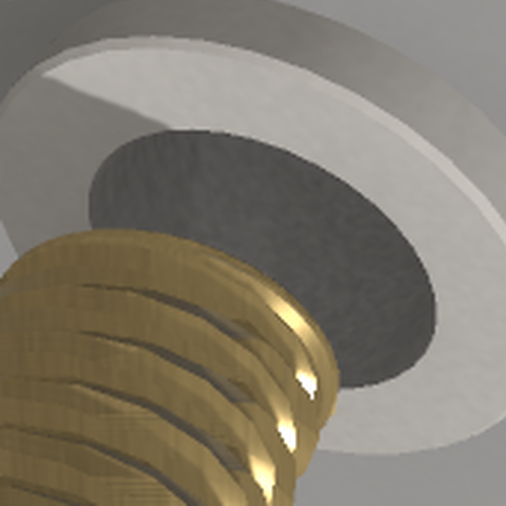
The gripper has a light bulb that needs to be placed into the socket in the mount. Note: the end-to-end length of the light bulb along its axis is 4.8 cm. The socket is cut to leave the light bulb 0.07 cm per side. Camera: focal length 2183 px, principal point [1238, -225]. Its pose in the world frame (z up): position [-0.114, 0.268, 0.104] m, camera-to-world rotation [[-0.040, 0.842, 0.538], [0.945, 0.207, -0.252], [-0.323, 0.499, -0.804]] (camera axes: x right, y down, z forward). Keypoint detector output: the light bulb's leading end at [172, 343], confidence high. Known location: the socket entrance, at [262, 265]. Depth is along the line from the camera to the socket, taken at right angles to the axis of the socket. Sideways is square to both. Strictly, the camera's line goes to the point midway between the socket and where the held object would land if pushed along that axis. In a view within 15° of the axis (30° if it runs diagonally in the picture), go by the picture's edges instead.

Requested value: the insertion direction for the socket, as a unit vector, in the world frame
[-0.03, -0.17, -0.99]
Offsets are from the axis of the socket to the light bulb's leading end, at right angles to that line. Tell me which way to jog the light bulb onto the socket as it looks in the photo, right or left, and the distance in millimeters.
Right, 1 millimeter
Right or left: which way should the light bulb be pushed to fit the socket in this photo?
It should be pushed to the right.
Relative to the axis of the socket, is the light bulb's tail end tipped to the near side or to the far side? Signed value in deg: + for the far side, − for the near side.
-5
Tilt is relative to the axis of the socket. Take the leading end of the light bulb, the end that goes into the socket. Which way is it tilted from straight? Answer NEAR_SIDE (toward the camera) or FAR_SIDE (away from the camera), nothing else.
FAR_SIDE
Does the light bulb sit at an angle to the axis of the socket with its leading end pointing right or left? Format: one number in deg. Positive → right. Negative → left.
-5
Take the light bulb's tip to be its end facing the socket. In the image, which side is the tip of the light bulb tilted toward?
Left
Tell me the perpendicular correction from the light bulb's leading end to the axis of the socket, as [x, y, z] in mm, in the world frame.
[0.5, 1.2, -0.2]
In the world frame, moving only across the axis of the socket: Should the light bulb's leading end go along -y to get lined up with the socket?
No
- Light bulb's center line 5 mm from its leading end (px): [124, 425]
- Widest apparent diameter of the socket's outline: 375 px
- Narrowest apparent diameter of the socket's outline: 217 px
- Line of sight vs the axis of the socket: 56°
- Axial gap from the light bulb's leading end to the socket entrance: 6 mm
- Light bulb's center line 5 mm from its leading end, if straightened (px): [112, 425]
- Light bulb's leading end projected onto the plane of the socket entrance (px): [237, 254]
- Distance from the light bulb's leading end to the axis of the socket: 1 mm
